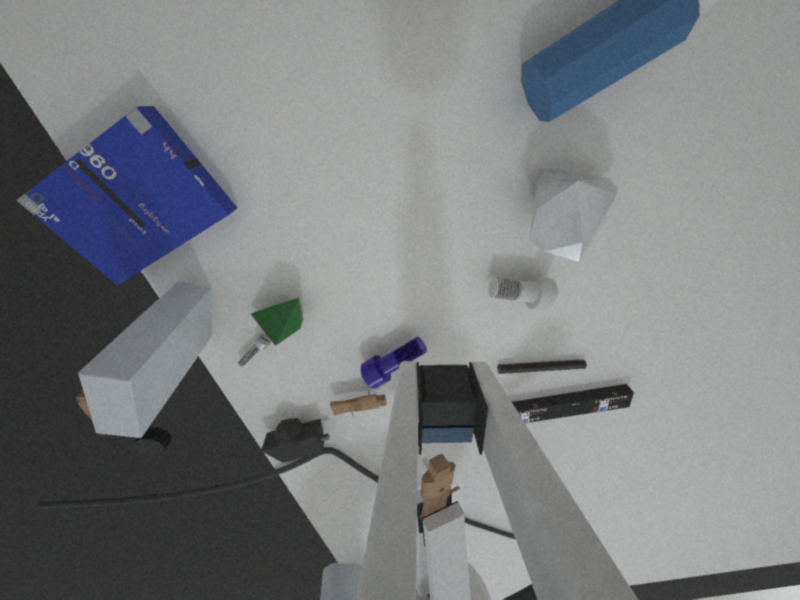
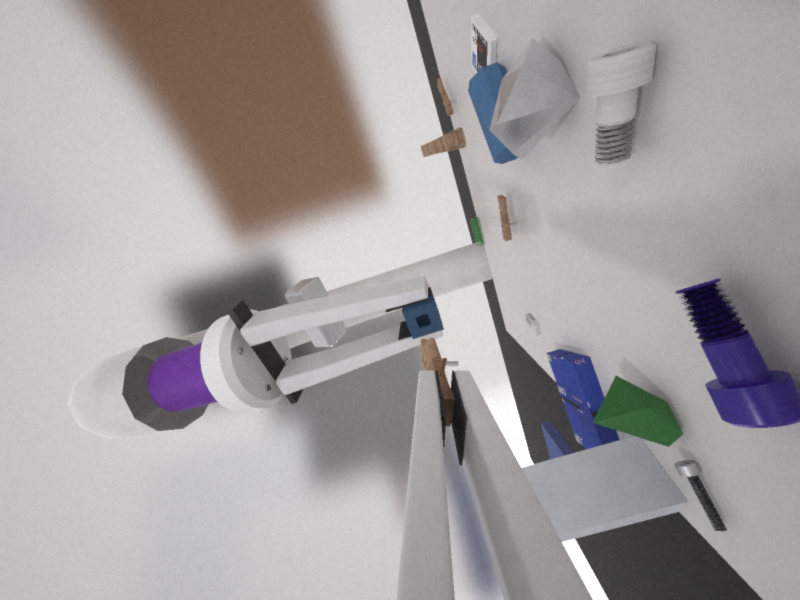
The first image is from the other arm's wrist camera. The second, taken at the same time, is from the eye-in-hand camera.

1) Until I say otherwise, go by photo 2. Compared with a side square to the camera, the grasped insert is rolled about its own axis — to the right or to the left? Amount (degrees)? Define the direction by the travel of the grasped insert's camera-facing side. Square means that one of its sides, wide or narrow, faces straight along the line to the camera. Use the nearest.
22 degrees right
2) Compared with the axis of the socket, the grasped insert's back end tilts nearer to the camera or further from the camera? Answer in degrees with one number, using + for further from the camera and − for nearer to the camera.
0
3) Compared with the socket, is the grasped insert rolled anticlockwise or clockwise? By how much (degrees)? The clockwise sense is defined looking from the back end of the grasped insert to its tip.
26 degrees clockwise
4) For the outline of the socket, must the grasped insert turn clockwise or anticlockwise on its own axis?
Anticlockwise
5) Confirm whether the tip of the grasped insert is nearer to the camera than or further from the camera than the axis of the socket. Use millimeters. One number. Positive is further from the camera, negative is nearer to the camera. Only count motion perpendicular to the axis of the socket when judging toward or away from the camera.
-0.4
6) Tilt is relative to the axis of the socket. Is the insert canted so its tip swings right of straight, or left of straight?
Left
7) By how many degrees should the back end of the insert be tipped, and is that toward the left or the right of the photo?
4°, toward the left.
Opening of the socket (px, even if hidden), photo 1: x=442, y=422
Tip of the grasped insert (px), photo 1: x=439, y=463
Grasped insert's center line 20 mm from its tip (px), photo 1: x=437, y=486
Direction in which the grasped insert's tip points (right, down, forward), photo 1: [0.01, -0.84, -0.54]
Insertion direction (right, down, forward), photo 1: [0.00, -0.88, -0.48]
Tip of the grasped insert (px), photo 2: x=427, y=345
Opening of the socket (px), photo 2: x=423, y=321
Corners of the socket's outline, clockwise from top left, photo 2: x=415, y=317, x=427, y=313, x=431, y=324, x=419, y=328
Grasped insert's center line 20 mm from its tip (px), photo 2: x=433, y=367
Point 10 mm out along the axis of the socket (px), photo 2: x=425, y=329
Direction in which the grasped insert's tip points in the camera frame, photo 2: [-0.08, -0.41, 0.91]
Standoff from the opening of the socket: 26.8 mm
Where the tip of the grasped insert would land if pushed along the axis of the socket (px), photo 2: x=422, y=320
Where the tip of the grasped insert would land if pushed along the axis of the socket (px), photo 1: x=443, y=422
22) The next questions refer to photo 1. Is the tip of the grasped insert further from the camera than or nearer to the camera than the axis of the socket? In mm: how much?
0.2 mm nearer
